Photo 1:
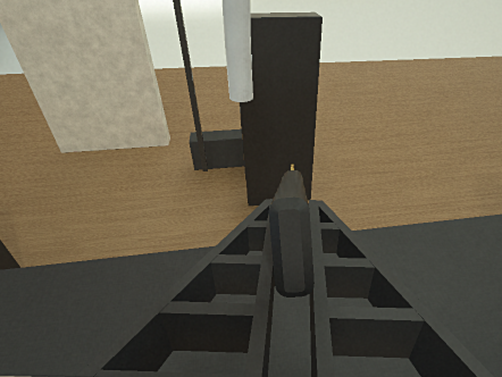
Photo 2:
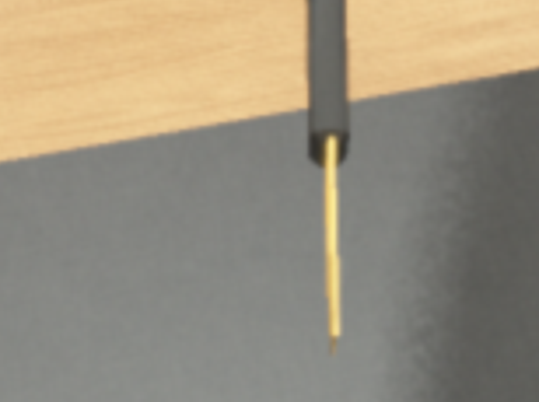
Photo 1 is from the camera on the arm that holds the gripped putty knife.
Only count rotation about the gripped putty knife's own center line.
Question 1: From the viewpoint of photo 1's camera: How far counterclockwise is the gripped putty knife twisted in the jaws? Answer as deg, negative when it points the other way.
6
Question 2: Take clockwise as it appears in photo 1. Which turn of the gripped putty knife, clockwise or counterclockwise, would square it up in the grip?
clockwise
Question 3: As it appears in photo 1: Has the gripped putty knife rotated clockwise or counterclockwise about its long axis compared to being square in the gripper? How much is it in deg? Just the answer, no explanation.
6° counterclockwise
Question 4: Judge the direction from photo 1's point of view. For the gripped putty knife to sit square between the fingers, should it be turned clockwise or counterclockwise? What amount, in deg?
6° clockwise
